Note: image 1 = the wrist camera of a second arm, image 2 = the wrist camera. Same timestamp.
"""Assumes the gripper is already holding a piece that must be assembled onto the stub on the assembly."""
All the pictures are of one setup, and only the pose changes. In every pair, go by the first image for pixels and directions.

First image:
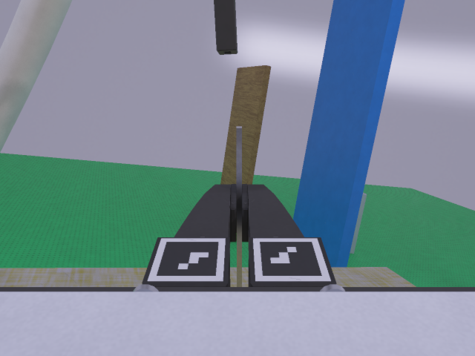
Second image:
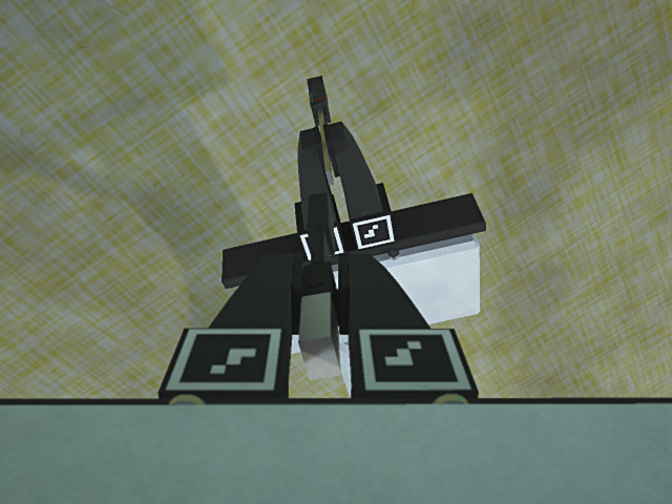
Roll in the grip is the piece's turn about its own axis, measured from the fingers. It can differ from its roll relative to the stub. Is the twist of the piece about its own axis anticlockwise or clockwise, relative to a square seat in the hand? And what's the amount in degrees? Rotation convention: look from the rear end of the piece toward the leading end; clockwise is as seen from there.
12° anticlockwise
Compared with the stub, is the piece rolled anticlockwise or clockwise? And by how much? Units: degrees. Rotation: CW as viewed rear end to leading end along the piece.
2° clockwise
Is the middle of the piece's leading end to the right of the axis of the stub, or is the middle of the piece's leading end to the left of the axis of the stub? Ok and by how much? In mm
3 mm left

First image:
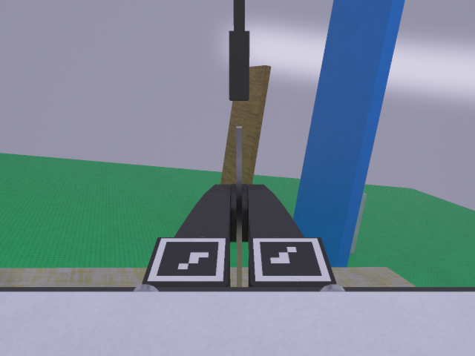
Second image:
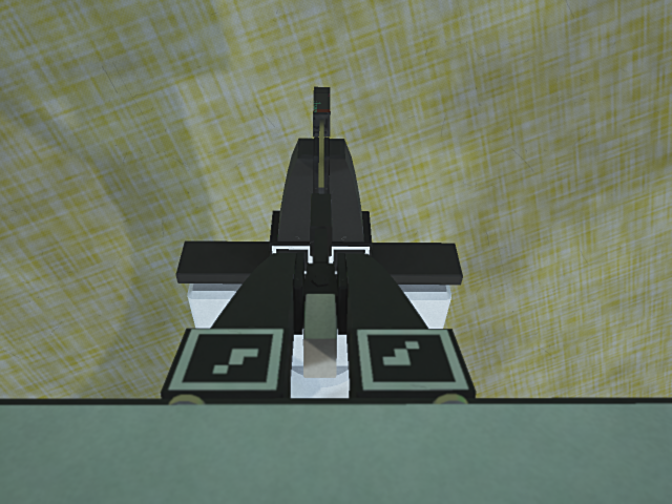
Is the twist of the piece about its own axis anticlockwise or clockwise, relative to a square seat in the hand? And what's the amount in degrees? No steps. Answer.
0°
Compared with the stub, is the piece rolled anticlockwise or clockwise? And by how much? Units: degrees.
0°
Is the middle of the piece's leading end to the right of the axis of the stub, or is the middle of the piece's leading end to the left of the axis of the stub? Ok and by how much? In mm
0 mm

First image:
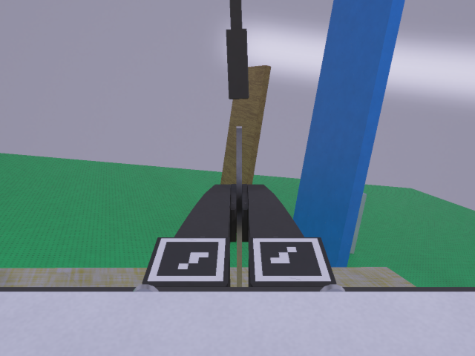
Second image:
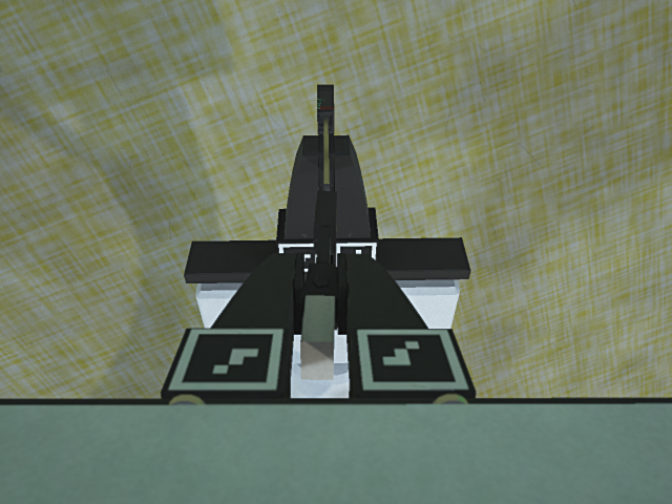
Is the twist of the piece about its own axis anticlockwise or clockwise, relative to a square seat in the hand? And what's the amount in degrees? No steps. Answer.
0°
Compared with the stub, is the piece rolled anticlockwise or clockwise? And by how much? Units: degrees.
1° clockwise
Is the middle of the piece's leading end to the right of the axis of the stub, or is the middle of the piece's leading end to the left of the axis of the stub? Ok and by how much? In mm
0 mm

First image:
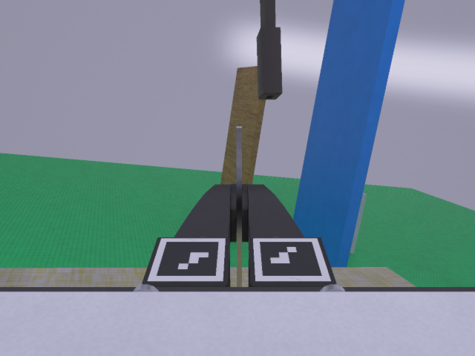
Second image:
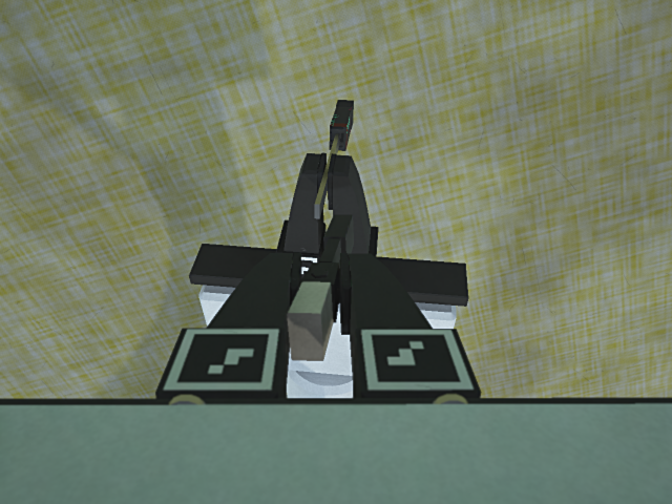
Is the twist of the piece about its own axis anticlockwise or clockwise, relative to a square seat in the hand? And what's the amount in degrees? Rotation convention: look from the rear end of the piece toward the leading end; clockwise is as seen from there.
4° anticlockwise
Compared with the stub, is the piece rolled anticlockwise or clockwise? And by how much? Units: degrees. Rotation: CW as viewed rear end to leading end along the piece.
6° anticlockwise
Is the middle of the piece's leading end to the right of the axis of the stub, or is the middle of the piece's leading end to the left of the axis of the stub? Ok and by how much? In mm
9 mm right

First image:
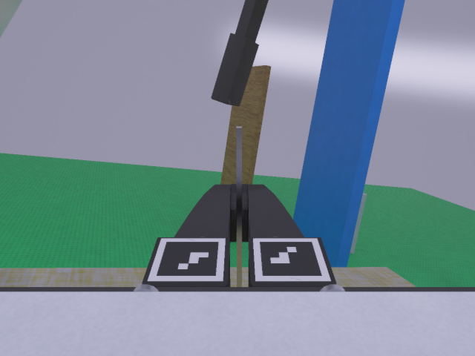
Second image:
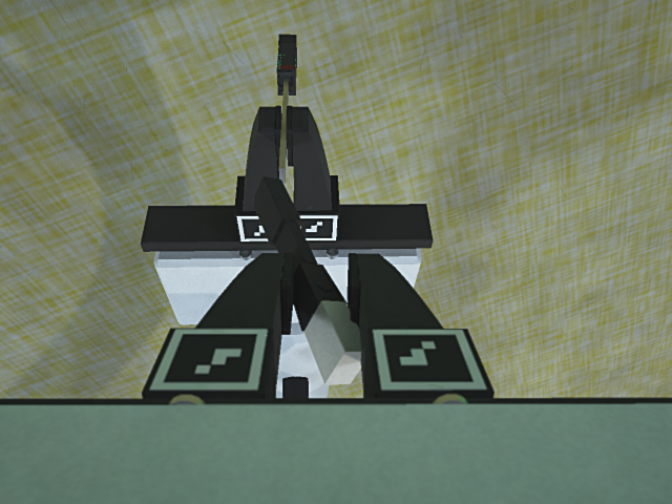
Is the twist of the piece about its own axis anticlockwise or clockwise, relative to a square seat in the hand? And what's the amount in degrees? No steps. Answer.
25° clockwise
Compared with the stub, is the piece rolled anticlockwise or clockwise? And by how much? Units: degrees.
24° clockwise
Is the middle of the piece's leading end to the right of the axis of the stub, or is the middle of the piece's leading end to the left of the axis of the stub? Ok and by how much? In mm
4 mm left

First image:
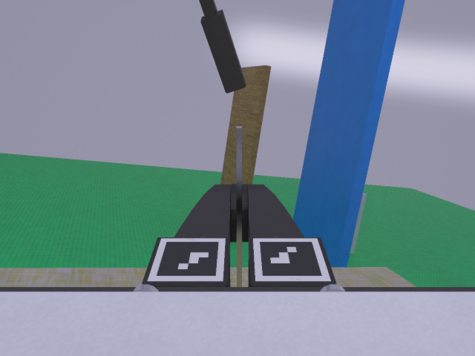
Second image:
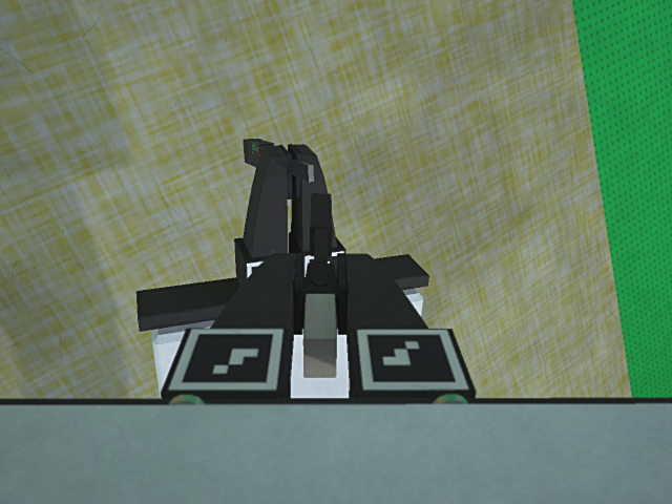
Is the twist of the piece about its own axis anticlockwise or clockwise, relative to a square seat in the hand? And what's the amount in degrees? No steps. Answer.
0°
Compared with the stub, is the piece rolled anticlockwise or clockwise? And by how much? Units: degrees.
0°
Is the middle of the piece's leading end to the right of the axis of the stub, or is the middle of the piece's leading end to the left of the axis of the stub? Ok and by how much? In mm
1 mm left
